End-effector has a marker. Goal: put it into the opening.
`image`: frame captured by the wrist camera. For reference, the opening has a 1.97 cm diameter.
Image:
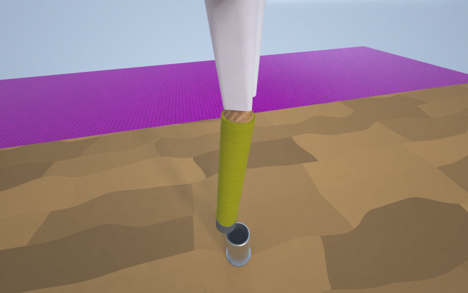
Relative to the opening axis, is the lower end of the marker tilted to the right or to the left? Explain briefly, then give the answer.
Lower end at (225, 224)
50 mm back along its center line: (229, 191)
If it were straight, that would be at (222, 190)
The difference has a component of 7.1 px to the right
At about 1.31 px/mm, that's 7.1 / 1.31 = 5.4 mm
Its rear end leans asin(5.4 / 50) = 6° that way, so its lower end points to the left
Answer: Left
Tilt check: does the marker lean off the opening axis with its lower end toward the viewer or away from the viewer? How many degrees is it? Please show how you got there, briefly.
If it were straight, the marker would be seen about 29° from end-on
It's seen about 27° from end-on
Its rear end leans 29 - 27 = 2° toward the viewer, so its lower end points away from the viewer
Answer: 2 deg away
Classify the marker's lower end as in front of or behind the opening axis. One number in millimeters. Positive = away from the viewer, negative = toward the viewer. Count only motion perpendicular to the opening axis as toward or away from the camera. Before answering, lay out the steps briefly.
Lower end at (225, 224), opening at (237, 233)
Gap along the axis ≈ 4.3 mm
Pushed straight in, it lands at (225, 226)
Its miss has a component of 7.7 px away from the viewer
Scale that way ≈ 1.04 px/mm
Offset = 7.7 / 1.04 = 7.4 mm
Answer: 7.4
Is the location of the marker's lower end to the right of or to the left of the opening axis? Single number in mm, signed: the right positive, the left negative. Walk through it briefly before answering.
Lower end at (225, 224), opening at (237, 233)
Gap along the axis ≈ 4.3 mm
Pushed straight in, it lands at (225, 226)
Its miss has a component of 11.5 px to the left
Scale that way ≈ 1.07 px/mm
Offset = 11.5 / 1.07 = 10.7 mm
Answer: -10.7
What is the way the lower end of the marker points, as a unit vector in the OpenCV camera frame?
[-0.08, 0.76, 0.64]
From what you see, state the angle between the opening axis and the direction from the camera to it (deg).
26
